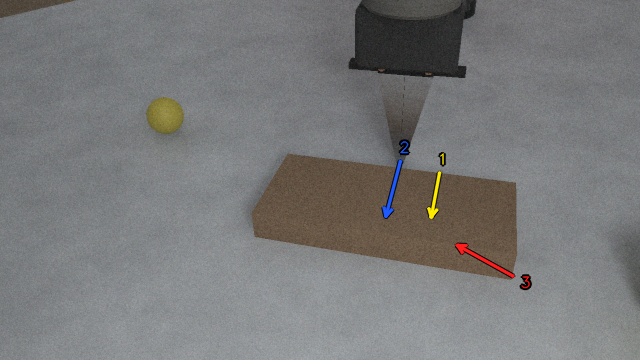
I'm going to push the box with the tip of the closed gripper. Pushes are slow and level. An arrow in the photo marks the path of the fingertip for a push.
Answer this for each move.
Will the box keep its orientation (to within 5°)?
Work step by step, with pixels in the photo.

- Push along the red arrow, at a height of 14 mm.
Center of mass: (386, 209)
Path: (512, 276) to (457, 245)
The line of the push goes through the center of mass.
The fingertip meets that side 60° from head-on, so it slides along it, and the force ends up right of the center of mass.
That turns it counterclockwise.
Answer: No
